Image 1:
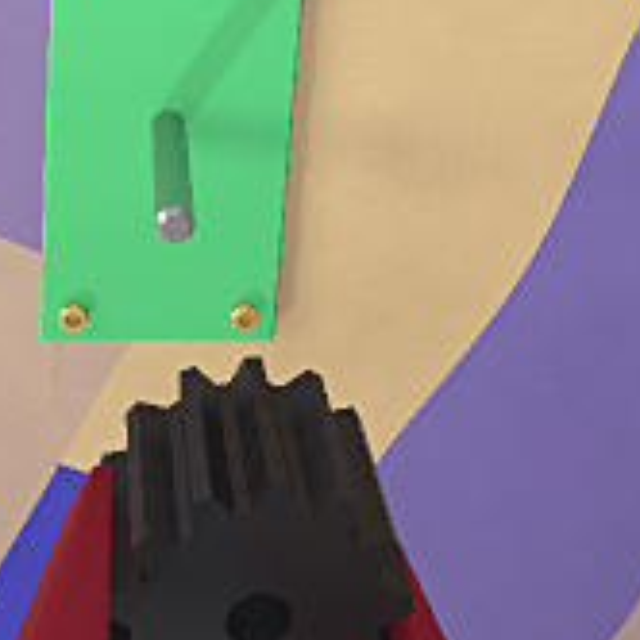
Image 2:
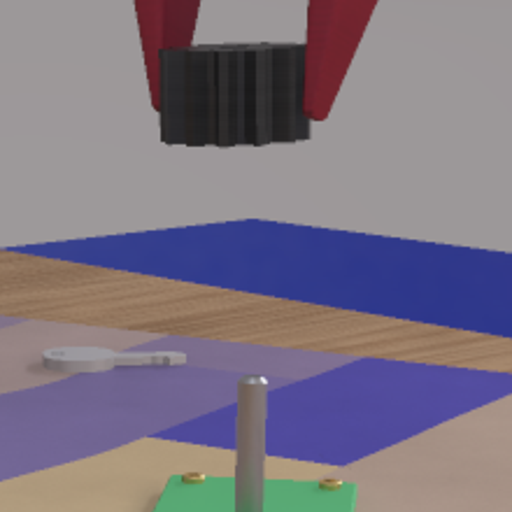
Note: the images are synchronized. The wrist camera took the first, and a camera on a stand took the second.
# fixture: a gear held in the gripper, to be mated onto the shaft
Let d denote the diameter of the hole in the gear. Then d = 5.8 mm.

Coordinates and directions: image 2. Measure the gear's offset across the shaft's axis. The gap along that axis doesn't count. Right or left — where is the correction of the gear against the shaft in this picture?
Right
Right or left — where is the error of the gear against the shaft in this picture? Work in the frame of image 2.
Left
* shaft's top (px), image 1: (175, 227)
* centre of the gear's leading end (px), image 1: (235, 477)
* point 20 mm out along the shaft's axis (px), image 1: (183, 322)
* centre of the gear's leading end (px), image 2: (235, 139)
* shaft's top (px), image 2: (252, 376)
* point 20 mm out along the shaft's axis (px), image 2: (255, 270)
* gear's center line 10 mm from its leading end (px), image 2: (235, 83)
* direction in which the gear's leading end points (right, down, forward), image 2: [0.04, 0.96, 0.28]
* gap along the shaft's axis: 43.6 mm
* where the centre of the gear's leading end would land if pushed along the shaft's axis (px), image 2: (230, 375)
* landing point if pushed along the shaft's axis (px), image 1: (206, 231)
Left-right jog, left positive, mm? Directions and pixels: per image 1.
4.0 mm
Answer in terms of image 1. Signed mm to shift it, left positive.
4.0 mm
